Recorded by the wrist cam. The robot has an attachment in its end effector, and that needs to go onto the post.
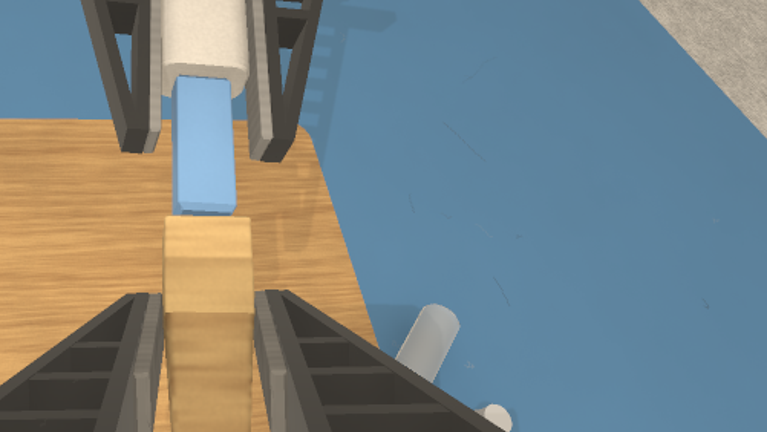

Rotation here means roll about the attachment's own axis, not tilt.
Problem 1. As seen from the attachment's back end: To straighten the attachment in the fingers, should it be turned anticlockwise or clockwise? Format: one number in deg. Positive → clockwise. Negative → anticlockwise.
-5
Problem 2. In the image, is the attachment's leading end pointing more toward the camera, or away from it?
Away
